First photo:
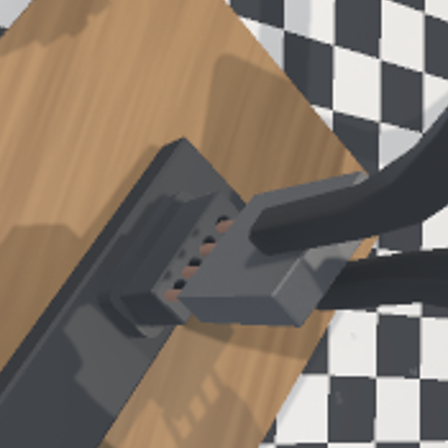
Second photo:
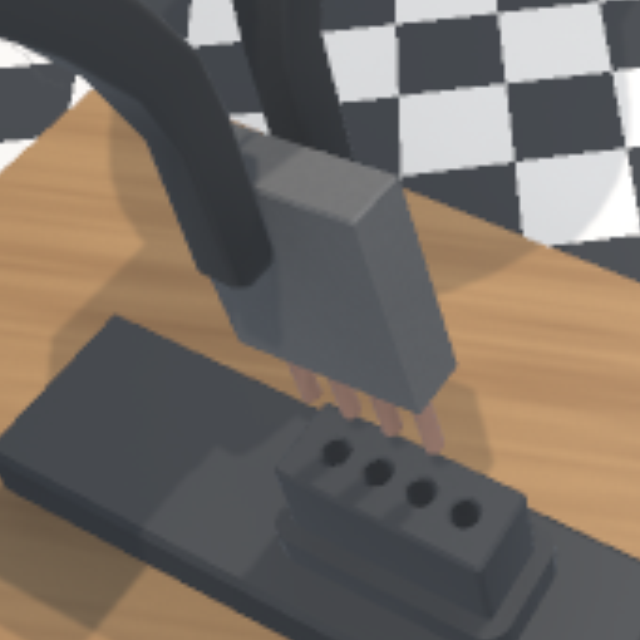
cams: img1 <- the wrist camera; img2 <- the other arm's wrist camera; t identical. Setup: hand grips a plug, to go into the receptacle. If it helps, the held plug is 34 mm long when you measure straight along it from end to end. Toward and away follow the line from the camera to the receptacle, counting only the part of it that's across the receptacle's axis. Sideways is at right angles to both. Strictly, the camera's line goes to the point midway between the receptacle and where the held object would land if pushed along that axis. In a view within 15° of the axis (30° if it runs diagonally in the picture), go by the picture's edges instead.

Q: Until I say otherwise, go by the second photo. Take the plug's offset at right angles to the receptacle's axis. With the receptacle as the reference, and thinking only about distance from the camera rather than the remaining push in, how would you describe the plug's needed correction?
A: Closer to the camera
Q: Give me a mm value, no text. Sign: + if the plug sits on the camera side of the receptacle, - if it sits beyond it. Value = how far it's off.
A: -5.0
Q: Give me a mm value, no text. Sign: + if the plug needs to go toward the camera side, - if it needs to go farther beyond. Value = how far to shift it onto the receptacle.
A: 5.0
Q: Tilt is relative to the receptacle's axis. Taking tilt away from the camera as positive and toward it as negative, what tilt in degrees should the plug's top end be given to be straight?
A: -7°
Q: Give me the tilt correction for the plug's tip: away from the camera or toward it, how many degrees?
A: Away from the camera, 7°
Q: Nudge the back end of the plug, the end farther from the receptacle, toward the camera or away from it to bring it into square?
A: Toward the camera
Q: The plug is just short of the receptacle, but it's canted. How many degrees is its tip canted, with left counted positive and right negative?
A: -3°
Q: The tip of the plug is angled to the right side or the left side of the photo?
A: It is angled to the right side.
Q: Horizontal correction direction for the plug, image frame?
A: right
